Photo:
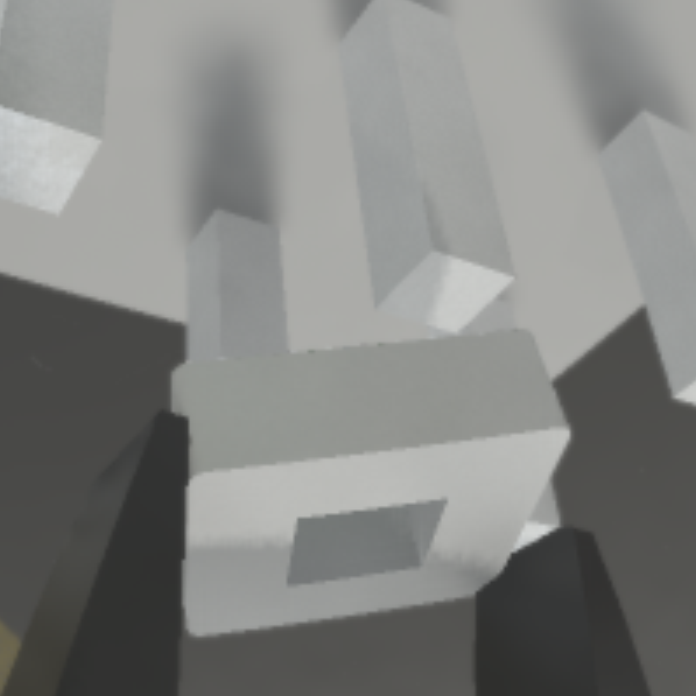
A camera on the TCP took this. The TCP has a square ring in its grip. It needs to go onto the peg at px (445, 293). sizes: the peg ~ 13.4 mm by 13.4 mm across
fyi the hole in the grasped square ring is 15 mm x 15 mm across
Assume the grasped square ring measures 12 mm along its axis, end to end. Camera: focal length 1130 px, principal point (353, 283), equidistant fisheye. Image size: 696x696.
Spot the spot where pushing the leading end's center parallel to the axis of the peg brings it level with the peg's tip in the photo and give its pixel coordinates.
(317, 243)
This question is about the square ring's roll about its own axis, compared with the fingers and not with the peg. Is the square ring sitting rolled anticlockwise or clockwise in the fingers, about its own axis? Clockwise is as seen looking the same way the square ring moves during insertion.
anticlockwise
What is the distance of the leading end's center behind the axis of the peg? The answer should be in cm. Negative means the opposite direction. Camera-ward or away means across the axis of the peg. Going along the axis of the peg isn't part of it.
-1.4
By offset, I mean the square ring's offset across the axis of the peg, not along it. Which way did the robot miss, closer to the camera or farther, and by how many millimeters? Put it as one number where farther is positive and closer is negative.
-14 mm
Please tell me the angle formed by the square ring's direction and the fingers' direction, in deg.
13°
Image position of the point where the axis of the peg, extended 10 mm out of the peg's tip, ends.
(456, 356)
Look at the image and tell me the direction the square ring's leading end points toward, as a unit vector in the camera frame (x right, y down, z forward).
[-0.22, -0.75, 0.62]
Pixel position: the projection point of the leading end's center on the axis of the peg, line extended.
(480, 484)
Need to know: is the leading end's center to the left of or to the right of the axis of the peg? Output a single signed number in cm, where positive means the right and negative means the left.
-1.5
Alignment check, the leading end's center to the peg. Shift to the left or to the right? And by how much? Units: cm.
right, 1.5 cm
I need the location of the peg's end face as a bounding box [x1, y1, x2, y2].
[374, 249, 515, 333]
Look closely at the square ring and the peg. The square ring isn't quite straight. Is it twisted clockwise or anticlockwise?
anticlockwise
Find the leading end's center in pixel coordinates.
(339, 446)
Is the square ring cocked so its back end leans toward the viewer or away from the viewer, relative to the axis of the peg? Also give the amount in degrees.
toward, 1°
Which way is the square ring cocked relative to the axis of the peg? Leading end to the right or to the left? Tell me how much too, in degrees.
left, 7°
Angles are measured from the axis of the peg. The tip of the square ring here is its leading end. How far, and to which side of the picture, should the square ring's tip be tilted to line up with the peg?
7° to the right
